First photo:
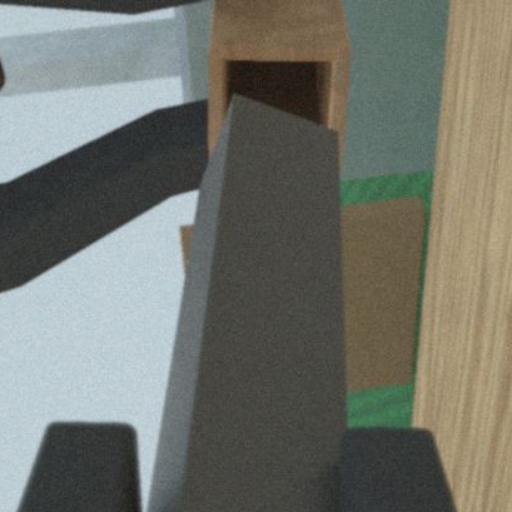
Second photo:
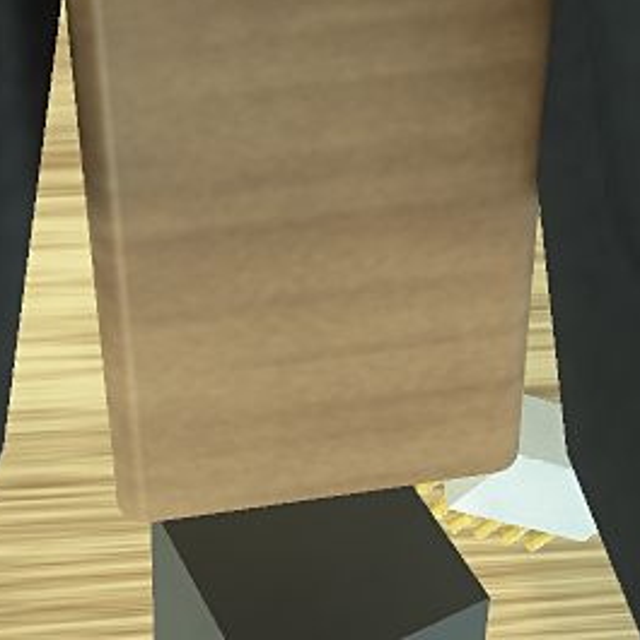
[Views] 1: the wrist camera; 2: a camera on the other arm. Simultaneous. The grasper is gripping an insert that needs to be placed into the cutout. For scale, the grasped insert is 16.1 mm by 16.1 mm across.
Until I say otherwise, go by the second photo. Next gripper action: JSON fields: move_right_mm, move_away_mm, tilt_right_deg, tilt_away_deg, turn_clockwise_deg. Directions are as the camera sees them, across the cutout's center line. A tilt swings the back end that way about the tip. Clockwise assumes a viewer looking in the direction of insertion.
{"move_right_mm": -1.2, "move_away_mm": 1.7, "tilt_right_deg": 2, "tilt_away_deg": 3, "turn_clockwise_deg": -19}
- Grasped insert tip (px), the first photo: (267, 160)
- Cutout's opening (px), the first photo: (277, 114)
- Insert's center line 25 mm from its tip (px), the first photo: (260, 254)
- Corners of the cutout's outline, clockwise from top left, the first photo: (225, 61), (332, 63), (325, 163), (225, 161)
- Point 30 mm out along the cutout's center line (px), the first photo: (280, 203)
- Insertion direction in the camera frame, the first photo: [0.02, -0.67, 0.74]
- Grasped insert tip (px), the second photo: (316, 548)
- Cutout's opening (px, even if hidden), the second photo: (293, 335)
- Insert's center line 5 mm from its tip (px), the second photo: (314, 598)
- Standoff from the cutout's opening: 19 mm
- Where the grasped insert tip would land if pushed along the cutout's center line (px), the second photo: (314, 358)
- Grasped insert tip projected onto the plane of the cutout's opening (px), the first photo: (266, 108)
